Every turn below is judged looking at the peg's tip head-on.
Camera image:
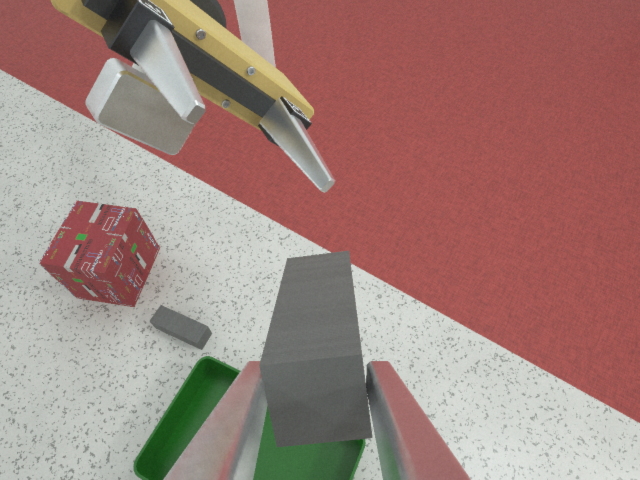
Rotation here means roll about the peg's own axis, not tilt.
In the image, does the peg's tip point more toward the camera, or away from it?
away
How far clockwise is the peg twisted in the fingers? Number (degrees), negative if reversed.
+8.1
